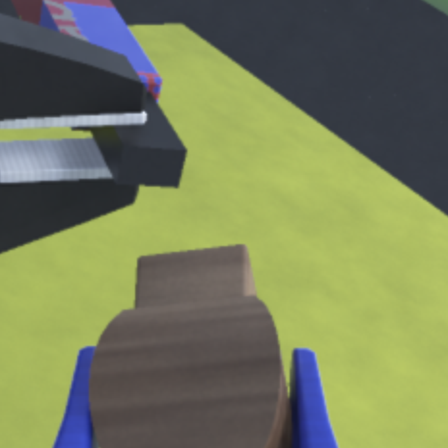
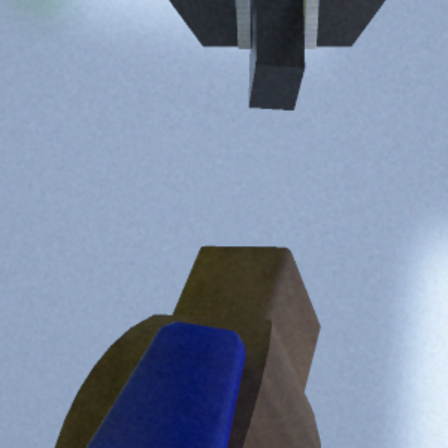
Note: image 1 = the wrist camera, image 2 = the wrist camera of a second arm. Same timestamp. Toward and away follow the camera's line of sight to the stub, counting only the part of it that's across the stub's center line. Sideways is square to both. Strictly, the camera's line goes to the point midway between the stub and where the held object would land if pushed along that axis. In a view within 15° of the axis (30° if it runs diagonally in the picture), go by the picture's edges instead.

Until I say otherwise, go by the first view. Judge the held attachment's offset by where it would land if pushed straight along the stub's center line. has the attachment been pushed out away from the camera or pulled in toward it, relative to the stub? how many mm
pushed out away from the camera, 0.8 mm
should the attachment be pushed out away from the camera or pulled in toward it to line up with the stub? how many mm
pulled in toward the camera, 0.8 mm
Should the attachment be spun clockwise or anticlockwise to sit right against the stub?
clockwise
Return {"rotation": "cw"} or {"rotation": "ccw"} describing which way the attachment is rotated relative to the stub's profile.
{"rotation": "ccw"}
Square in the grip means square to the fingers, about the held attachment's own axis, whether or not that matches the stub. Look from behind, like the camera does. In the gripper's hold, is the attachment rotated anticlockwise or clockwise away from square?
It's rotated anticlockwise by 10 degrees.
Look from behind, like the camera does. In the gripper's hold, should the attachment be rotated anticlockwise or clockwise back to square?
It should be rotated clockwise by 10 degrees.
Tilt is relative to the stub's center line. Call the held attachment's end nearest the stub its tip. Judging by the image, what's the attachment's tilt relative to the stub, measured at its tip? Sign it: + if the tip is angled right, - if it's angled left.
21°
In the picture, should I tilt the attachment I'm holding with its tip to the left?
Yes
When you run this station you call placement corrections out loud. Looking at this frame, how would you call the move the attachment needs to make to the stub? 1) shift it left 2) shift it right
2
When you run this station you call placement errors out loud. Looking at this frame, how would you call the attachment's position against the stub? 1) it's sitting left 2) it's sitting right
1
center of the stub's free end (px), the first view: (151, 167)
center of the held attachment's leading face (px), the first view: (198, 276)
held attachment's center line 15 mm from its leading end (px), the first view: (197, 357)
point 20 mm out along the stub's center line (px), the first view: (186, 228)
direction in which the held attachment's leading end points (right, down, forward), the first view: [0.02, -0.80, 0.60]
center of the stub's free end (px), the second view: (275, 88)
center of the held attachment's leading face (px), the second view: (262, 287)
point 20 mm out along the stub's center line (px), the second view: (275, 212)
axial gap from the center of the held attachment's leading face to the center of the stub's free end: 30.7 mm
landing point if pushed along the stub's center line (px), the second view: (264, 84)
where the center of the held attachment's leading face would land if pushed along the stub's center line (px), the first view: (144, 176)
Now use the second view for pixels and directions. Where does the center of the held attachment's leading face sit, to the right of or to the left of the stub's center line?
left
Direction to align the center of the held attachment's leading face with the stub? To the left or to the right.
right
